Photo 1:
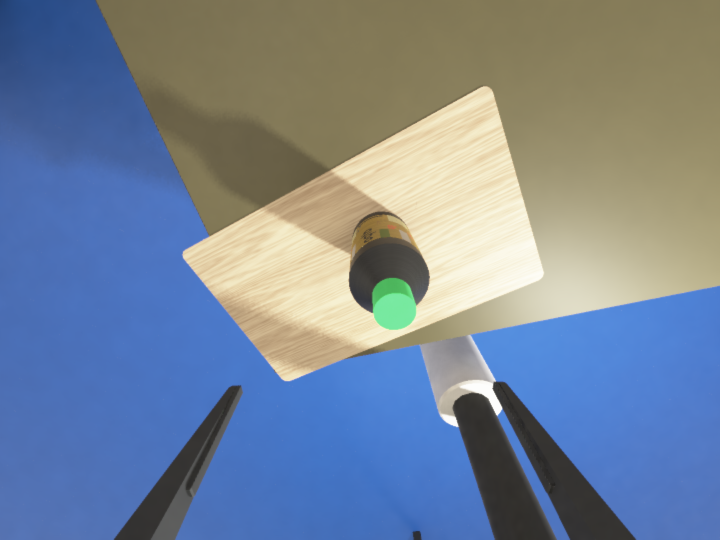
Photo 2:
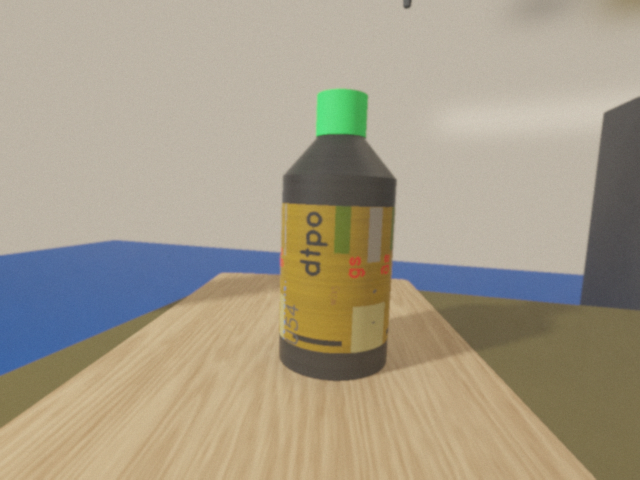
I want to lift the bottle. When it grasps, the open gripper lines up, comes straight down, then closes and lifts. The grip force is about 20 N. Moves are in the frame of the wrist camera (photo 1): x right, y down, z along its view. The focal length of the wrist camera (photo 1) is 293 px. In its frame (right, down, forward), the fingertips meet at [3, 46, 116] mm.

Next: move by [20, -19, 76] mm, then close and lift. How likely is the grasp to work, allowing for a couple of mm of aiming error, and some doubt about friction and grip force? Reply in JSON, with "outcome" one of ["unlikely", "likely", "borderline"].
{"outcome": "likely"}

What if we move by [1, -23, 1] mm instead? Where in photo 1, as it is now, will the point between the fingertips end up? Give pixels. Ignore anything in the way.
[369, 328]

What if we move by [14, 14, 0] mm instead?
[402, 420]

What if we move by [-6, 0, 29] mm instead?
[352, 363]

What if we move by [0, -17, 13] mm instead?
[366, 335]
